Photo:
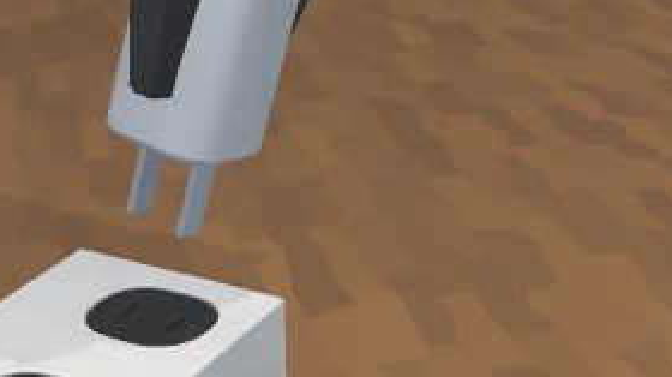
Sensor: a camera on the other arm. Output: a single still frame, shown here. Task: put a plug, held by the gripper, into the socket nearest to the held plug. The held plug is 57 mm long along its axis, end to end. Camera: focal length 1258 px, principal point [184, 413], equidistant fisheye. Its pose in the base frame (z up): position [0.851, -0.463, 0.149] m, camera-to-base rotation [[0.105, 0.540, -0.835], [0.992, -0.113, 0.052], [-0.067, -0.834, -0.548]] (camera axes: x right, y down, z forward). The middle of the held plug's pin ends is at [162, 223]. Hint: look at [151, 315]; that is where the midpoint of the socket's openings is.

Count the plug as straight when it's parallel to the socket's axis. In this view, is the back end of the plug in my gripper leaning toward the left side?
No

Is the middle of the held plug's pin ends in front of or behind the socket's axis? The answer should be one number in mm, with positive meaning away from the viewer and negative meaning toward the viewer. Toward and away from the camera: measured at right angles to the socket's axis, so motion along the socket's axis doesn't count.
-3.5

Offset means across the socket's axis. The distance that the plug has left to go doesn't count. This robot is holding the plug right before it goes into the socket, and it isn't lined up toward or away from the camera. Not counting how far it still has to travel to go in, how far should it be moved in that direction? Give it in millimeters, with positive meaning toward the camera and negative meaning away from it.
-3.5 mm

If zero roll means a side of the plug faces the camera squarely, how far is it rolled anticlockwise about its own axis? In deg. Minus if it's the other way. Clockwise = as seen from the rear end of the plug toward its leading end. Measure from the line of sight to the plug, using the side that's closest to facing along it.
-33

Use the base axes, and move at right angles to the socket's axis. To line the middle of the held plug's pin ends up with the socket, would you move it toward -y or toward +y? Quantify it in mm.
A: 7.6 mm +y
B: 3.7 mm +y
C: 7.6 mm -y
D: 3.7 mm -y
D

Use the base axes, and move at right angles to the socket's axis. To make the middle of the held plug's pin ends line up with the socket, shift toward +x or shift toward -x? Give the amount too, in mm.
3.7 mm -x

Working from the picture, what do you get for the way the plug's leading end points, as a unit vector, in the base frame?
[0.05, -0.30, -0.95]

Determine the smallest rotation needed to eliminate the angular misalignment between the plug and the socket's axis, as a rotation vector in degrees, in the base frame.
[17, 3, 0]
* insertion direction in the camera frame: [0.07, 0.83, 0.55]
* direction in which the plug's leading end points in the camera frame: [-0.23, 0.85, 0.47]
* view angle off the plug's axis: 70°
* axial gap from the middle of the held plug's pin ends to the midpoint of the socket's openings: 22.6 mm
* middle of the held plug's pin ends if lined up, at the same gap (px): [142, 218]
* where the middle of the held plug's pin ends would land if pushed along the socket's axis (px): [170, 321]
